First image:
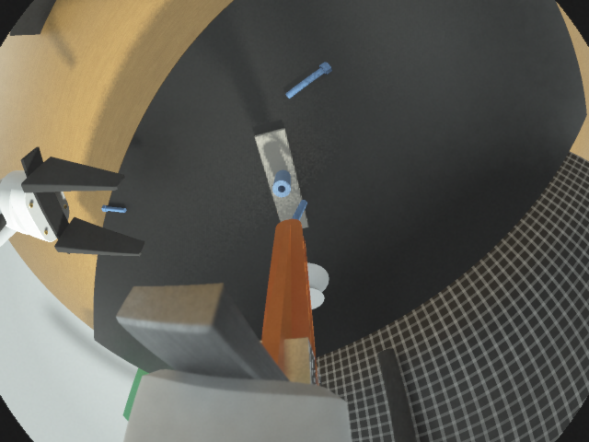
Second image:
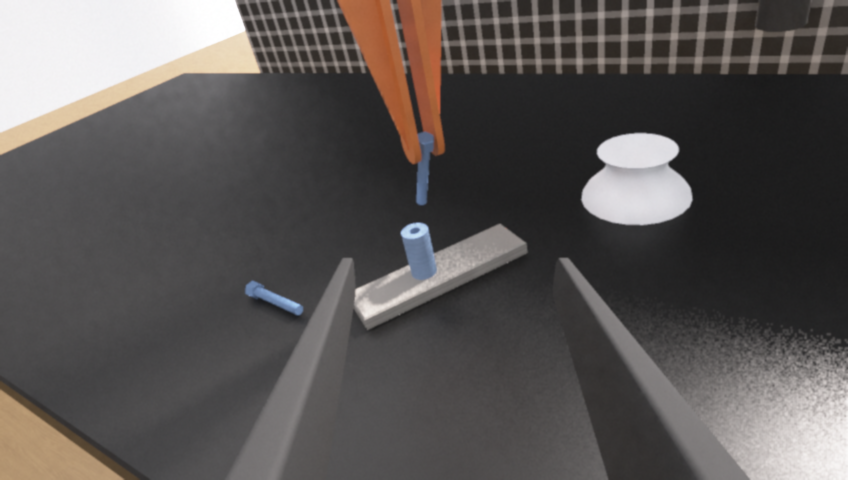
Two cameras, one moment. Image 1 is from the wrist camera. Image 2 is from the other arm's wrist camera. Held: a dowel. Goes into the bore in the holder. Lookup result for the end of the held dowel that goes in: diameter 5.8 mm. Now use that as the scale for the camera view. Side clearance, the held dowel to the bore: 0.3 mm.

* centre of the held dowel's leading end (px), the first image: [303, 202]
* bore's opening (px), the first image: [281, 189]
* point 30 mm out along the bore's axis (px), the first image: [279, 205]
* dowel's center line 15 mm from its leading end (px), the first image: [298, 213]
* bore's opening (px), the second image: [414, 230]
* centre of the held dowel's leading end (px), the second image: [421, 201]
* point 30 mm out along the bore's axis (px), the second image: [403, 183]
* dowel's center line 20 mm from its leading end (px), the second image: [422, 175]
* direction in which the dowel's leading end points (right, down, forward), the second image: [-0.04, 0.64, 0.77]
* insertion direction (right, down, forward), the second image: [0.19, 0.81, 0.55]
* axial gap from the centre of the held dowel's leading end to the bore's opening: 6.3 mm
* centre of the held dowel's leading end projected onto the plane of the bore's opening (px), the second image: [423, 210]
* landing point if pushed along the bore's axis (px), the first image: [303, 199]
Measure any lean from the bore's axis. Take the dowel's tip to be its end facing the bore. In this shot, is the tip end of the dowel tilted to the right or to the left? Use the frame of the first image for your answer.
It's tilted to the right.
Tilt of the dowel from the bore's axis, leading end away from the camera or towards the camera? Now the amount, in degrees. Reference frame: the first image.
9.2° towards
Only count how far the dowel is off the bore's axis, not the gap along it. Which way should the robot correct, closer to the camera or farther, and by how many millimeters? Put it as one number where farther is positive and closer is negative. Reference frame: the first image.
-9.6 mm
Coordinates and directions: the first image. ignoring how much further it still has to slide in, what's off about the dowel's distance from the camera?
it's too far
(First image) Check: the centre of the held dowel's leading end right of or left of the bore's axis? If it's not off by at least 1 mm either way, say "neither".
right
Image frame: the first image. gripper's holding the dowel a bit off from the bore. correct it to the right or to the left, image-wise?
to the left
